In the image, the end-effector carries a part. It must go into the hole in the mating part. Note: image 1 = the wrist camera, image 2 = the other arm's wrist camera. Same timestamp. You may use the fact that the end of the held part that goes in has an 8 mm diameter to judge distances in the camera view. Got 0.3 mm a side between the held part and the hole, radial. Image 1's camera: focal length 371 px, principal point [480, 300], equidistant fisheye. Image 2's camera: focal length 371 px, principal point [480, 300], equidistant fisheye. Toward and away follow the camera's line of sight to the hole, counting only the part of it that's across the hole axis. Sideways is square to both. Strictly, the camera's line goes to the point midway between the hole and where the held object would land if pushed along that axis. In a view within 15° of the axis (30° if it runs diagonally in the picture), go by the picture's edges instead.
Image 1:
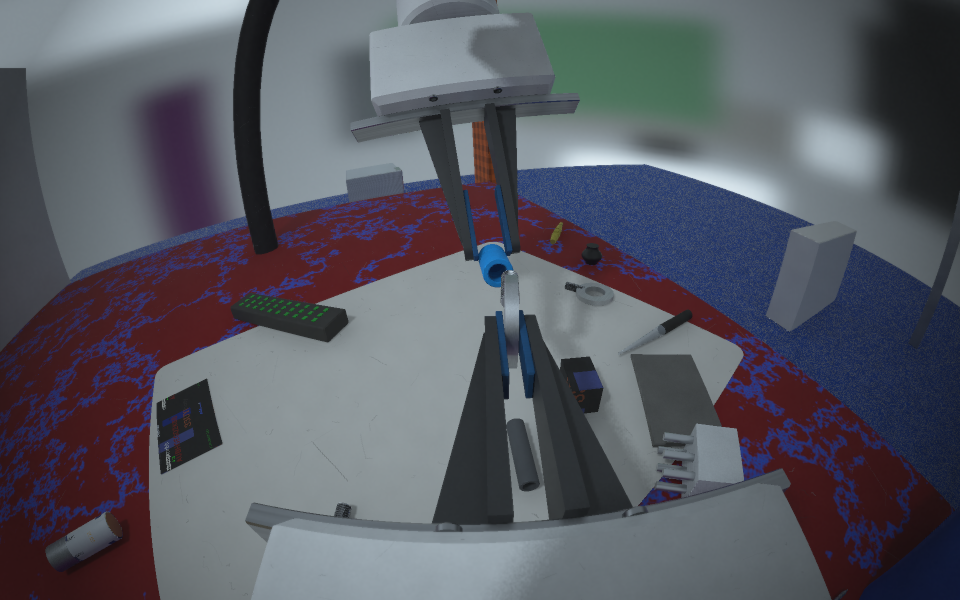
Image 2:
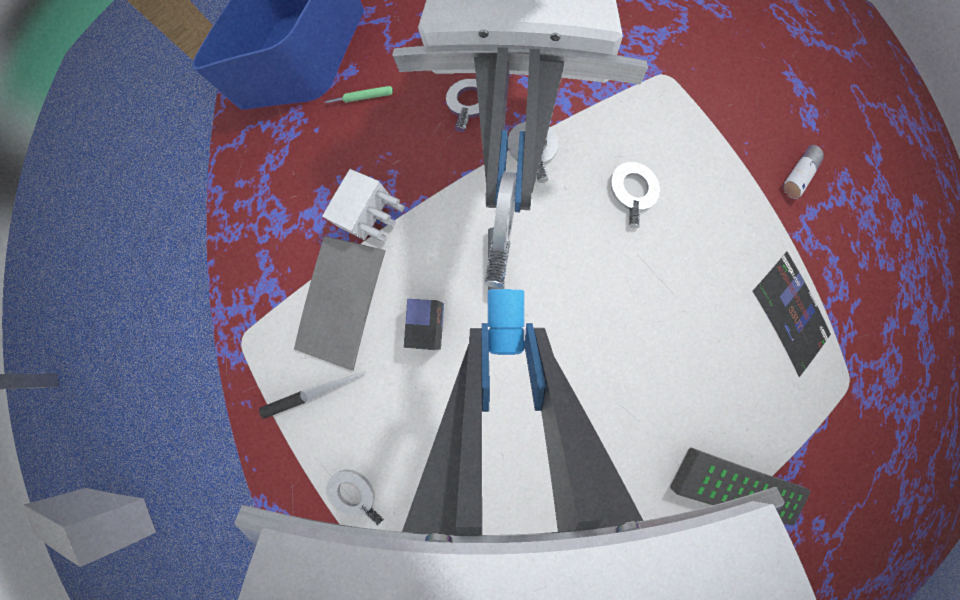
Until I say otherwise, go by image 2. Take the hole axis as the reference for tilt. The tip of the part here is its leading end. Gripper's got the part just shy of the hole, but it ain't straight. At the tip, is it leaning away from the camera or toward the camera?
Toward
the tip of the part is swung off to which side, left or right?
left
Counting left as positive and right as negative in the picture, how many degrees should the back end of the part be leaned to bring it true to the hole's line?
9°
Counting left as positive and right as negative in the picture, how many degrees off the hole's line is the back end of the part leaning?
-9°
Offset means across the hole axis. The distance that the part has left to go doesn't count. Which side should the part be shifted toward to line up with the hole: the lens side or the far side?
the lens side
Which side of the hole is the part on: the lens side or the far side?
the far side
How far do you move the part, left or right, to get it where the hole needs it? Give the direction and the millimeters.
5 mm right
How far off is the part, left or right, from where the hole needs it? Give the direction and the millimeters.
5 mm left
